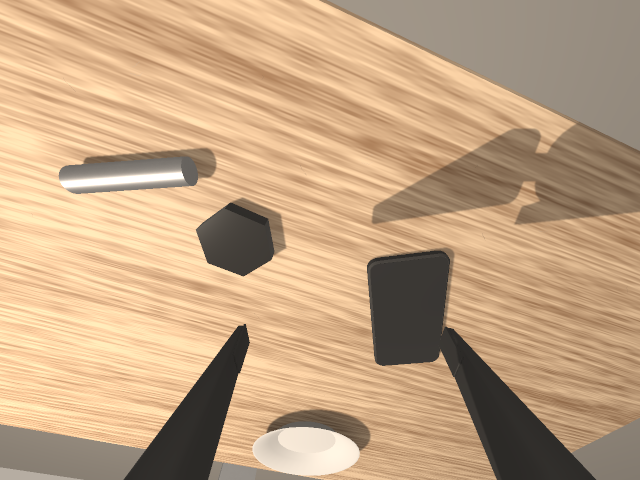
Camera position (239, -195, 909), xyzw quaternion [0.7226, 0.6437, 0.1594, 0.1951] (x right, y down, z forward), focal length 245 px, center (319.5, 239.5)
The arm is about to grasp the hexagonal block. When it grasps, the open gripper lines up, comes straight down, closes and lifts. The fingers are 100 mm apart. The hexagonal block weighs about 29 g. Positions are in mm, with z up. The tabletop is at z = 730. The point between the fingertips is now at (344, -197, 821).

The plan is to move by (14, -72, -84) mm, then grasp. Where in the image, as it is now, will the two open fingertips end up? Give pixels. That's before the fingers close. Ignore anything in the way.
(198, 270) and (313, 271)

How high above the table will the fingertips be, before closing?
8 mm

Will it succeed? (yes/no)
no

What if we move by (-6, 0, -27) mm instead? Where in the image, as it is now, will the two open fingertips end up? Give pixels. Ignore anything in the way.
(257, 290) and (423, 291)

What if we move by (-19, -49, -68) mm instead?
(202, 244) and (337, 245)

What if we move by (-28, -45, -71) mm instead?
(204, 231) and (341, 232)

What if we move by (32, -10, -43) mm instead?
(262, 316) and (398, 317)

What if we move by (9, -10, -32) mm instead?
(250, 303) and (403, 304)

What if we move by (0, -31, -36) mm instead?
(217, 292) and (369, 293)

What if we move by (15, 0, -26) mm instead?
(265, 316) and (422, 318)

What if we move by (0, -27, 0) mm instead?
(198, 336) and (387, 339)
